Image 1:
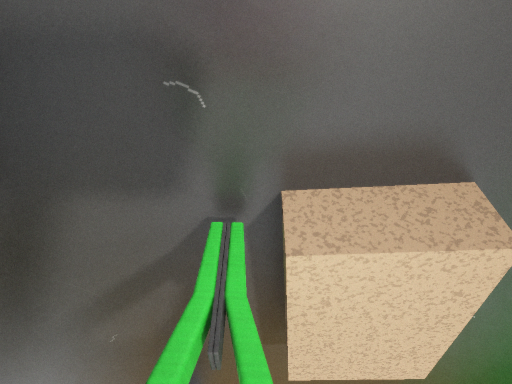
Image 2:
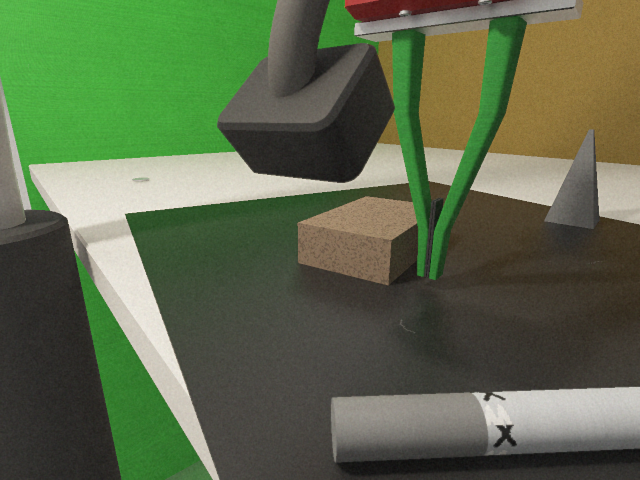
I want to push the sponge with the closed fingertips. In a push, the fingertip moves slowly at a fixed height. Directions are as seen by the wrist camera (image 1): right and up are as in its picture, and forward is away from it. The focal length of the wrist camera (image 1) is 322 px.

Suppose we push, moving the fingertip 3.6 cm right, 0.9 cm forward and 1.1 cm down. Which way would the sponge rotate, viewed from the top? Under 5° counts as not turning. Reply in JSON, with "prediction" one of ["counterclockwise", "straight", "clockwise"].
{"prediction": "clockwise"}

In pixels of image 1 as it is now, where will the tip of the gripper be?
(325, 258)

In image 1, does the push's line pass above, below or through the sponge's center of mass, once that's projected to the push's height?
Above it
